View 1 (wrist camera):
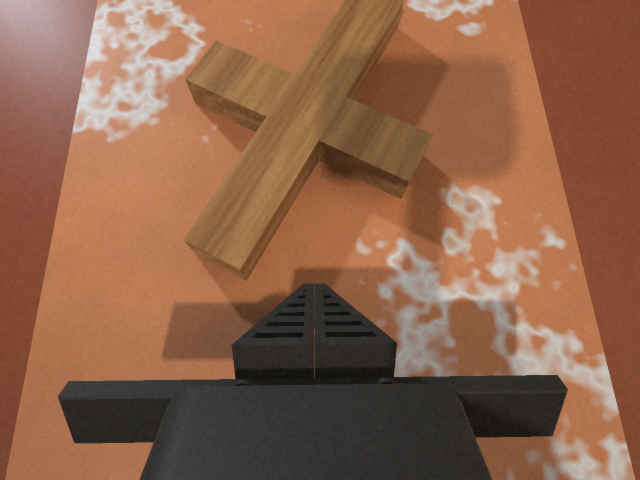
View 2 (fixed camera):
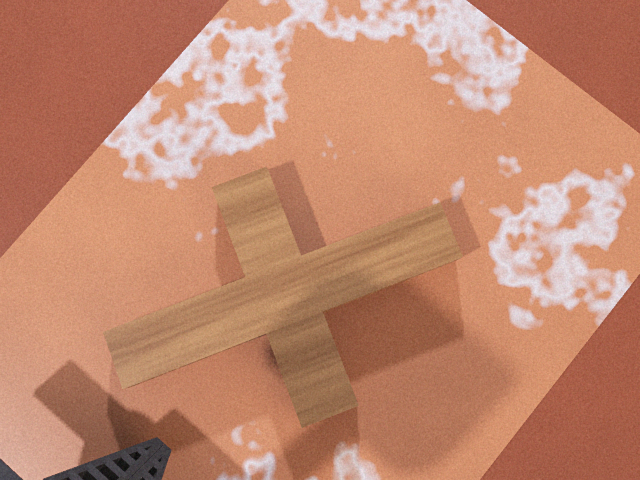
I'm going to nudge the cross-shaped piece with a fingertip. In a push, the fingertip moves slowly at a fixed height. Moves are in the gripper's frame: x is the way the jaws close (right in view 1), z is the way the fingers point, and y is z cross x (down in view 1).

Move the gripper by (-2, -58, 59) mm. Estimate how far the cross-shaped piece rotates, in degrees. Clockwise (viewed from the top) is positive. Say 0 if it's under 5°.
0
